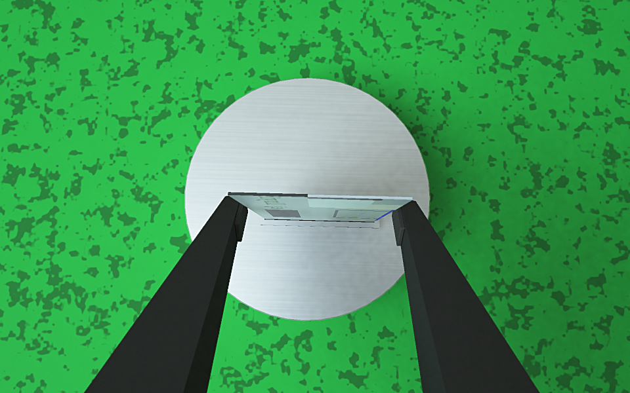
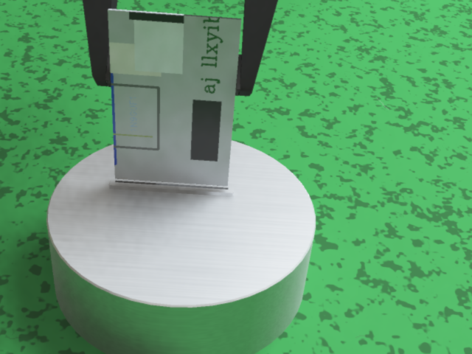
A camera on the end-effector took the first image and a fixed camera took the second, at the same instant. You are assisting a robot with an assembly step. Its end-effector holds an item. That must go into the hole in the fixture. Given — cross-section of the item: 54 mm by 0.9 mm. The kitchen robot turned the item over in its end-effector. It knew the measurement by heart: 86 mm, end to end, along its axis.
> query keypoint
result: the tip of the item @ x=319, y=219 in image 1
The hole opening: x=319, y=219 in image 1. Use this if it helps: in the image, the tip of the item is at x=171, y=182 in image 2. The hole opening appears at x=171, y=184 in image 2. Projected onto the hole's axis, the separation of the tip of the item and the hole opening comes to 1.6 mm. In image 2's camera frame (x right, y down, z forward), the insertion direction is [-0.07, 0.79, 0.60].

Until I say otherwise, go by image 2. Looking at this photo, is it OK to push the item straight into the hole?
Yes. It's lined up and straight, so slide it straight in.
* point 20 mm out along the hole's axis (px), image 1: x=319, y=216
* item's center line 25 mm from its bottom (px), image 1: x=319, y=214
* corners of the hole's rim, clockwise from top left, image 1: x=266, y=216, x=372, y=219, x=372, y=222, x=266, y=219
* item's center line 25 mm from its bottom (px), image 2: x=172, y=139
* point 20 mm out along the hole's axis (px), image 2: x=172, y=150
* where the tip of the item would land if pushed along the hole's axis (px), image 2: x=171, y=184
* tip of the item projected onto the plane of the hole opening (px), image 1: x=319, y=219
